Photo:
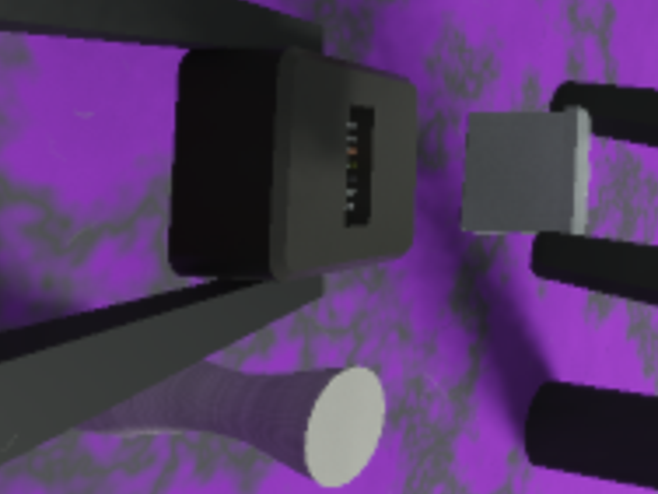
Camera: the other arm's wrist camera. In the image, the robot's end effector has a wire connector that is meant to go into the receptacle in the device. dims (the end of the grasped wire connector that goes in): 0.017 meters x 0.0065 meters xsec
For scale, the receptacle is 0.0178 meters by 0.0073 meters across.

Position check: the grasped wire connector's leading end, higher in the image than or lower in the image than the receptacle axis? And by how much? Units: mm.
lower, 1 mm

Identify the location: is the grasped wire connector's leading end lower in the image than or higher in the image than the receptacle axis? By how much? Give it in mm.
lower, 1 mm

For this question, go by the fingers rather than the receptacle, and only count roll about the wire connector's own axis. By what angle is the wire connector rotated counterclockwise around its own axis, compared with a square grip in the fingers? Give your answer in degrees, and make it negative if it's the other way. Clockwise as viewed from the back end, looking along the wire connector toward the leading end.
16
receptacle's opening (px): (360, 165)
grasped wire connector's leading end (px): (471, 172)
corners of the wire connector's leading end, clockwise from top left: (467, 111), (483, 119), (475, 232), (458, 230)
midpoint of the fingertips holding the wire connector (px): (543, 174)
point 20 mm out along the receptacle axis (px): (488, 167)

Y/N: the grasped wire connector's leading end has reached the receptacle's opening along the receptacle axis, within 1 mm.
no
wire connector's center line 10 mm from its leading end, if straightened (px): (536, 173)
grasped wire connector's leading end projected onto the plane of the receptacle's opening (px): (366, 170)
